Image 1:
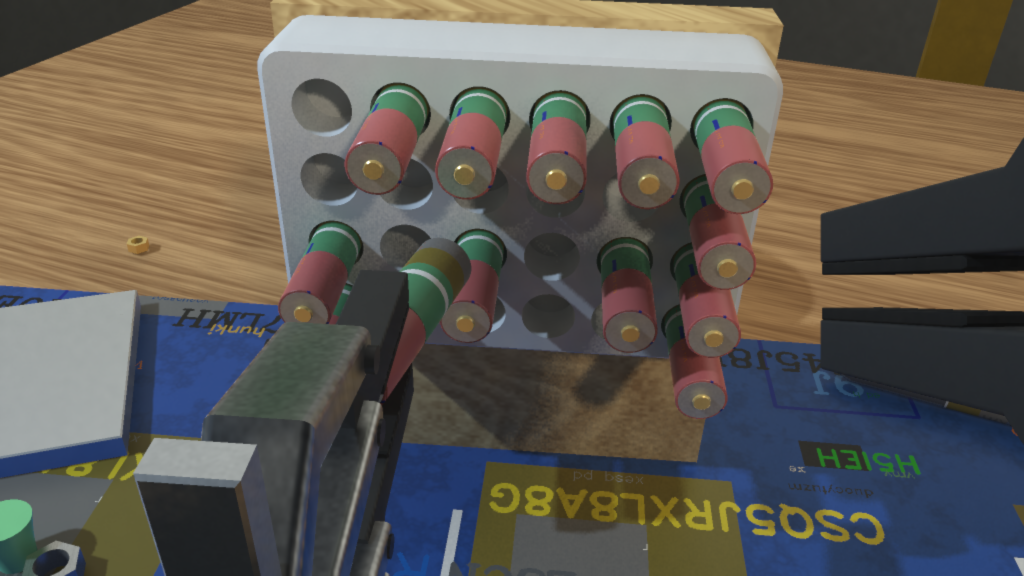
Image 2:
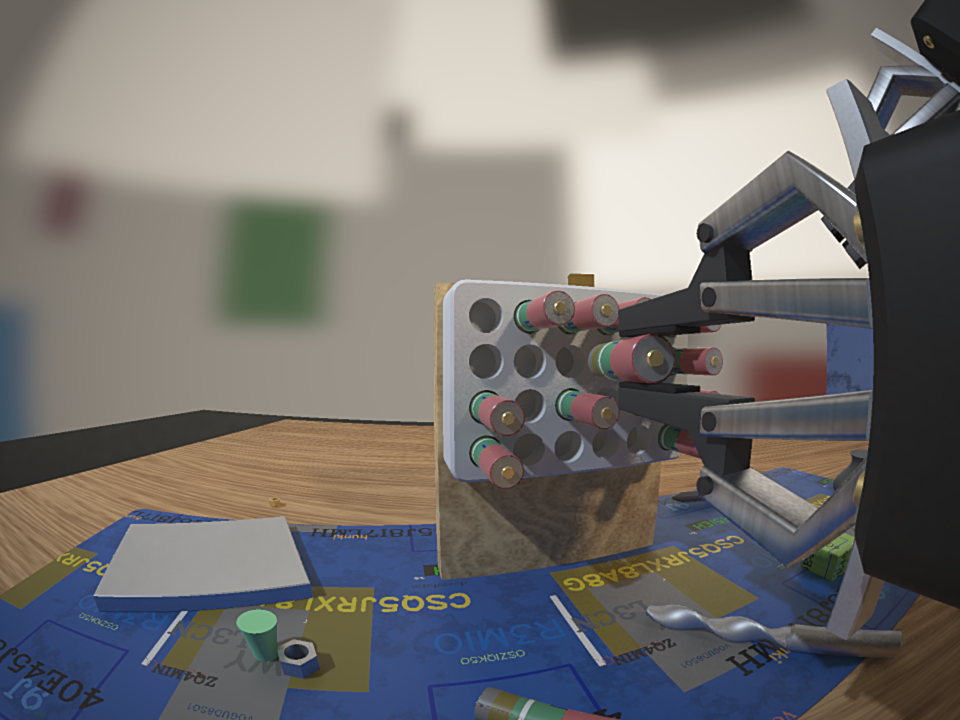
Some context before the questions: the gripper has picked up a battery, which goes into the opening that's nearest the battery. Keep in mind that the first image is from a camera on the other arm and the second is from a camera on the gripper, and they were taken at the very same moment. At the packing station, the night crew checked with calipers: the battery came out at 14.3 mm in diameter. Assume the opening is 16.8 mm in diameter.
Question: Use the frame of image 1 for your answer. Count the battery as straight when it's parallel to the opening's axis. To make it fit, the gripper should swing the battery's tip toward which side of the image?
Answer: Left
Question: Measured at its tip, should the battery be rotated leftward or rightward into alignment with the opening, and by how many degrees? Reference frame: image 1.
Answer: Leftward, 13°
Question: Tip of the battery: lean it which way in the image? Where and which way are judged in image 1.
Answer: Left
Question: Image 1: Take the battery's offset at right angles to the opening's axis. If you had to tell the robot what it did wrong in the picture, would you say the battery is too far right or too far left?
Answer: I'd say it's too far left.
